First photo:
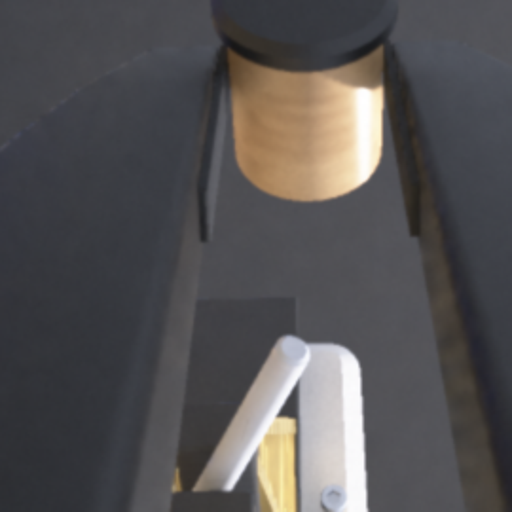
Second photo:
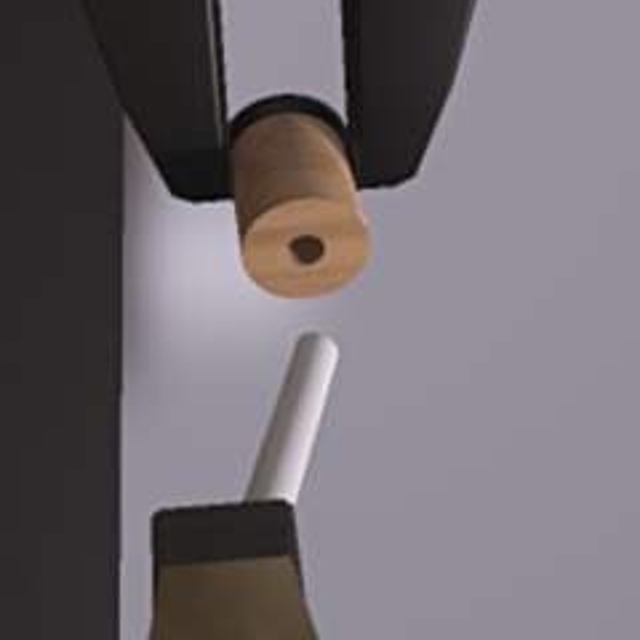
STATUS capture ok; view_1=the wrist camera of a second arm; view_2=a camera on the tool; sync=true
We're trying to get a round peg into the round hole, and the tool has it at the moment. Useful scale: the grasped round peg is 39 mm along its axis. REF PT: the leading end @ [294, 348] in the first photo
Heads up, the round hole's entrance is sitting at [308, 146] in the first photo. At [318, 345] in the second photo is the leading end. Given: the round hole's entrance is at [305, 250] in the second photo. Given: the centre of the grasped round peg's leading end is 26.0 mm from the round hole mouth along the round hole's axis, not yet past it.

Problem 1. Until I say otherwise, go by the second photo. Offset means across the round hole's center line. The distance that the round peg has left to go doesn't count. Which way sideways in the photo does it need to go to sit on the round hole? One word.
right
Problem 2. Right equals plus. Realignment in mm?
1 mm
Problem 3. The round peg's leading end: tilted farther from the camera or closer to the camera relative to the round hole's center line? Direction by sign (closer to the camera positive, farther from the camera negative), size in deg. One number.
-4.7
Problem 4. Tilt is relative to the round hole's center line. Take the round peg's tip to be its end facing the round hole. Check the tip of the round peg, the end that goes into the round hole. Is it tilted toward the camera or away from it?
Away from it
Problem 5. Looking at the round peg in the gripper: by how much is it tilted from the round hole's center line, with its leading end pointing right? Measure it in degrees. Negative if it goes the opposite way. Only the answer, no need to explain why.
+21.4
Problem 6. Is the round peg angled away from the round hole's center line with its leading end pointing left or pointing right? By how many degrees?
Right, 21.4°
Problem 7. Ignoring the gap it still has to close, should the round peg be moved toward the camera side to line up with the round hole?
No
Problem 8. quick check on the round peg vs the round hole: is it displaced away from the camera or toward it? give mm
toward the camera, 10 mm
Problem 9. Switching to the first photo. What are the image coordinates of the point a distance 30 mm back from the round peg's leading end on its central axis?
[219, 476]
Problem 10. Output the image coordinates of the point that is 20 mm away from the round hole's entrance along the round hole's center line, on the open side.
[310, 255]
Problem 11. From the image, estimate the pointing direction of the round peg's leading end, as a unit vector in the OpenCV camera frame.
[0.36, -0.76, -0.54]
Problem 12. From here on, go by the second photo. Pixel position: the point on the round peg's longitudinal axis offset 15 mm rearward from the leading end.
[282, 457]
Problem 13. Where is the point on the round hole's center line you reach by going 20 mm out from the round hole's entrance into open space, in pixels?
[330, 365]
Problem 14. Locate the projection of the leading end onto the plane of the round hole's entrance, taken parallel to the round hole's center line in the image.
[287, 193]
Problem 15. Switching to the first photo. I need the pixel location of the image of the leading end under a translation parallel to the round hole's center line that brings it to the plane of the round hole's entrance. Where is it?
[288, 208]
